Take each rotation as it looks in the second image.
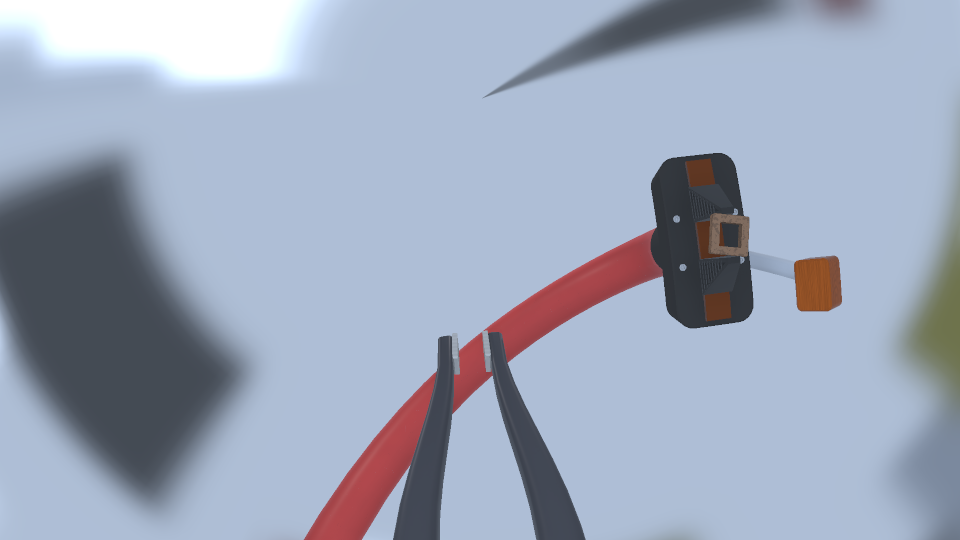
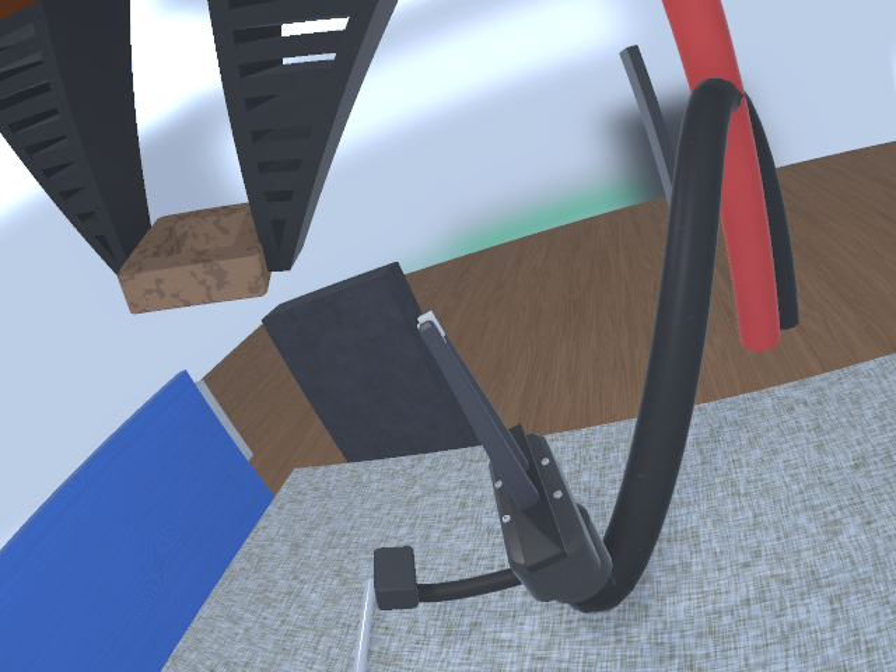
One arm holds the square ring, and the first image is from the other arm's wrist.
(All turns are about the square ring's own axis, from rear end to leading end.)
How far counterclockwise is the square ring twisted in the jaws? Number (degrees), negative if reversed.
12
